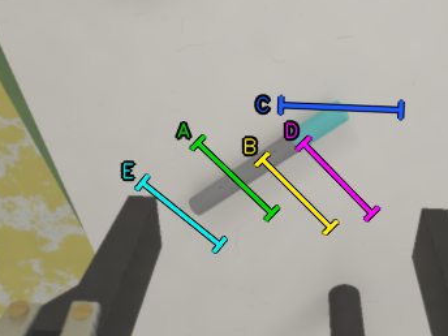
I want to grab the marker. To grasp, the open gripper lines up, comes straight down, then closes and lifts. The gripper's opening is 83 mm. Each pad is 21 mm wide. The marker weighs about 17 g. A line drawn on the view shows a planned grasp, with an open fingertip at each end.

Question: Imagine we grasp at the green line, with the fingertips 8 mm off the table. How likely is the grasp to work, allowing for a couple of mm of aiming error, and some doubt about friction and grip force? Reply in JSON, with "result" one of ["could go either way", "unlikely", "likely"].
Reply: {"result": "likely"}
